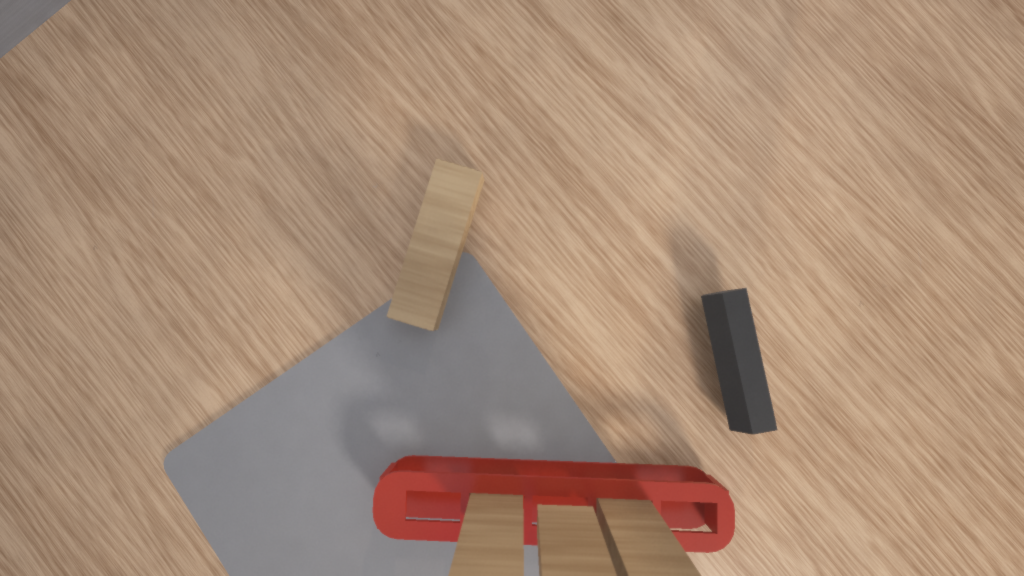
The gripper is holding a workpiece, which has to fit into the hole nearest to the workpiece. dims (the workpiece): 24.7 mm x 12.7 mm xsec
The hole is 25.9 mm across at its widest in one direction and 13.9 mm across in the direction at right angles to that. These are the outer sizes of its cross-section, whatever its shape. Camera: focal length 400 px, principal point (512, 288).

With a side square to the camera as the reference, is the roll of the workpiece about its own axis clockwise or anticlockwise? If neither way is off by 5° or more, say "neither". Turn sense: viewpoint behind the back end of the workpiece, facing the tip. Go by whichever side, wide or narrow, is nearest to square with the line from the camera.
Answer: Clockwise
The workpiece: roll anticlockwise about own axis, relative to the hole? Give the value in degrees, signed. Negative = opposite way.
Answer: +1
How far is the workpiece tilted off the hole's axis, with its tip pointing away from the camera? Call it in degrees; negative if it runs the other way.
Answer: 0
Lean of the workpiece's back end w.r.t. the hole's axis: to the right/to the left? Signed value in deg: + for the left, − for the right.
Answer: +1
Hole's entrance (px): (560, 511)
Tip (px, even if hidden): (564, 519)
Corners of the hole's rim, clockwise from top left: (532, 495), (588, 497), (587, 528), (531, 526)
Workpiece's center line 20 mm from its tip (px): (569, 545)
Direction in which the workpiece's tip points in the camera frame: [0.03, 0.05, 1.00]
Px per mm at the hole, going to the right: 2.1
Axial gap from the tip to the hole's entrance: 7.2 mm
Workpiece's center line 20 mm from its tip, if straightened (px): (570, 545)
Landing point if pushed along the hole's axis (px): (563, 511)
